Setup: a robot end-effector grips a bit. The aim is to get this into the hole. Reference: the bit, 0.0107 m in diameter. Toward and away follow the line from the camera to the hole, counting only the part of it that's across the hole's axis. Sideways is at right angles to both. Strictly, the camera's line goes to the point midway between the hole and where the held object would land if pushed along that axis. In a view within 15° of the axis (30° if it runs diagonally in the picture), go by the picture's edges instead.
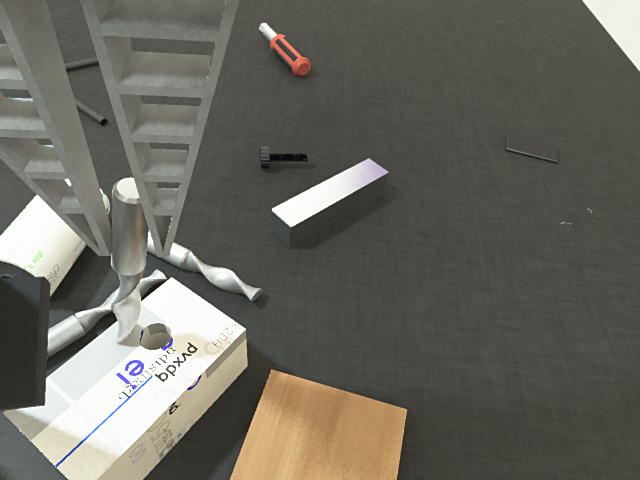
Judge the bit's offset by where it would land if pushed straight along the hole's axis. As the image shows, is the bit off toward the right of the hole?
No
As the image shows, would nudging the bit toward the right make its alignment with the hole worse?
No
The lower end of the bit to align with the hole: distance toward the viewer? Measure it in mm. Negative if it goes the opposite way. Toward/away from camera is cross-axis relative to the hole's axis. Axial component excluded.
6.6
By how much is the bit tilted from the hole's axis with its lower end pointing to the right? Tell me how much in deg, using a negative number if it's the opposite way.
-12
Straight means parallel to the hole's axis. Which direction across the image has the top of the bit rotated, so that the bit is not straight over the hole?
Right
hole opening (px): [155, 336]
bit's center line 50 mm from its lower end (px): [129, 251]
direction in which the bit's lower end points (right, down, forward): [-0.32, 0.65, 0.69]
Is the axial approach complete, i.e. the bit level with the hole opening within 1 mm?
yes
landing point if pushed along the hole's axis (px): [124, 333]
